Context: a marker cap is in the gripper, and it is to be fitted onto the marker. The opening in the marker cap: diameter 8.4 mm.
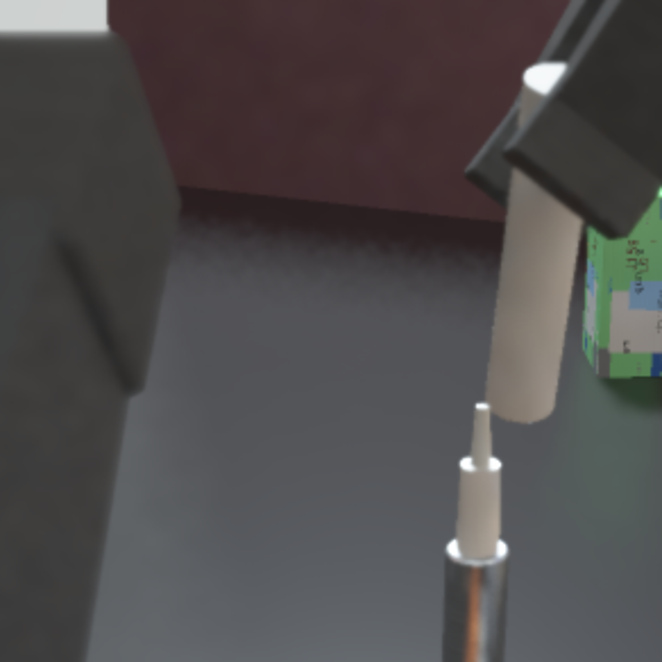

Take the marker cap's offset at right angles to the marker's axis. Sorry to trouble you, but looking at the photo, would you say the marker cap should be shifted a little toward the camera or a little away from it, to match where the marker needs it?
away
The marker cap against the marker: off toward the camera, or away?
toward the camera
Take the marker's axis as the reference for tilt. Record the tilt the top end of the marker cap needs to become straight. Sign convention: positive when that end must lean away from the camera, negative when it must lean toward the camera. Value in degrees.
17°
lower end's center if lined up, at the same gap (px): (484, 353)
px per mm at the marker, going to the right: 5.6
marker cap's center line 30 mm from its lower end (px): (540, 244)
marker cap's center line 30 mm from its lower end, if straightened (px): (526, 222)
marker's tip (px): (482, 406)
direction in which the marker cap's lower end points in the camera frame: [-0.14, 0.86, 0.49]
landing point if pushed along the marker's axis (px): (516, 459)
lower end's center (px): (519, 402)
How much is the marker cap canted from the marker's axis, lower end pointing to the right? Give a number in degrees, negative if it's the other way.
-4
